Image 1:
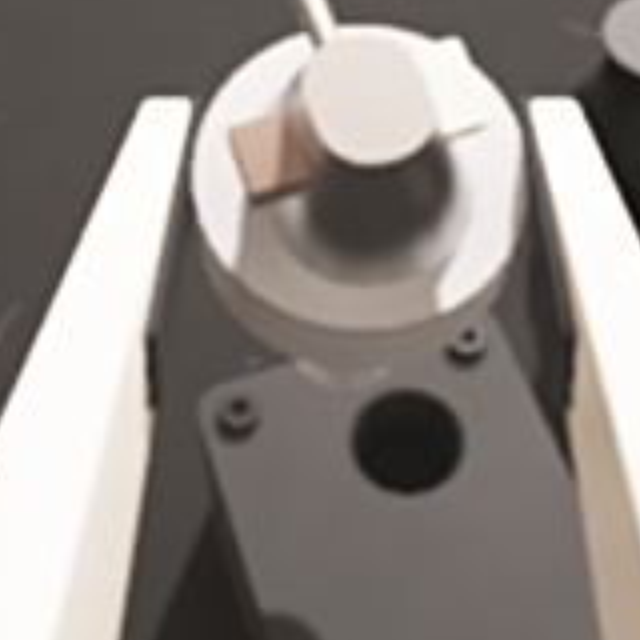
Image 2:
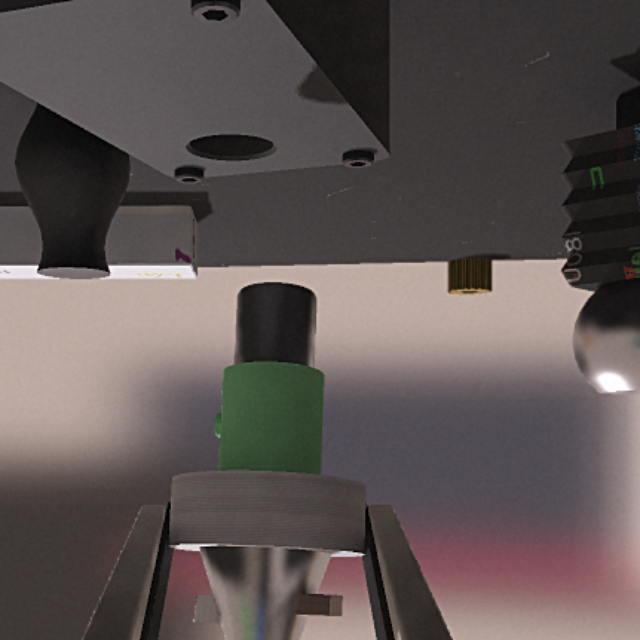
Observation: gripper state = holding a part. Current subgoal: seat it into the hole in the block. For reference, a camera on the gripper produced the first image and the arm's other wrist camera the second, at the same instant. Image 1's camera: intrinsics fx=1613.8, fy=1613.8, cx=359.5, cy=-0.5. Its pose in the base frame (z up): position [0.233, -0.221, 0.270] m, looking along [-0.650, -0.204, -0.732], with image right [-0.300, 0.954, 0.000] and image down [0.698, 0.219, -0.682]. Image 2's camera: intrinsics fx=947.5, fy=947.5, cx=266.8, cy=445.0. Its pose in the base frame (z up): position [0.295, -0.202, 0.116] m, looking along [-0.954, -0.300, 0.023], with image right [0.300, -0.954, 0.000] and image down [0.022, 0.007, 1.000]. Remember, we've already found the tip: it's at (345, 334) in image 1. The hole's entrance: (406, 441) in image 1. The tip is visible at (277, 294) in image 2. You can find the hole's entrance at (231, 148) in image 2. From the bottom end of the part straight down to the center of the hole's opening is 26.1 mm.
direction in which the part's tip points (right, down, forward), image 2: [0.04, -0.99, 0.16]
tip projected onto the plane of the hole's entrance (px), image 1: (346, 435)
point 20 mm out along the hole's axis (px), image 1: (409, 366)
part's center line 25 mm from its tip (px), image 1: (353, 254)
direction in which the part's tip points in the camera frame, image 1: [-0.04, 0.54, 0.84]
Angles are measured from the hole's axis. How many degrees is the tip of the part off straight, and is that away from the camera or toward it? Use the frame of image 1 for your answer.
10°, away from the camera
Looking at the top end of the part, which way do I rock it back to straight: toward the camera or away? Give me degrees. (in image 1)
Away from the camera, 10°
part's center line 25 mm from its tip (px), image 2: (271, 430)
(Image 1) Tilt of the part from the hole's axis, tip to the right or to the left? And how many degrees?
3 deg left
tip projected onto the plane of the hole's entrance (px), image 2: (277, 149)
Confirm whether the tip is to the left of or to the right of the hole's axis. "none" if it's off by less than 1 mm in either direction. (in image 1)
left
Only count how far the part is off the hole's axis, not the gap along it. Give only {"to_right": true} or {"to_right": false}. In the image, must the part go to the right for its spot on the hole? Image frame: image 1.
{"to_right": true}
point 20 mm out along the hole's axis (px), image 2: (231, 259)
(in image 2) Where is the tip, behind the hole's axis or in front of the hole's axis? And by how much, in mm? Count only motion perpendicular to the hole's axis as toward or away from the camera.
1 mm behind
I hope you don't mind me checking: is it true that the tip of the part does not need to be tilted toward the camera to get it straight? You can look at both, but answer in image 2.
No
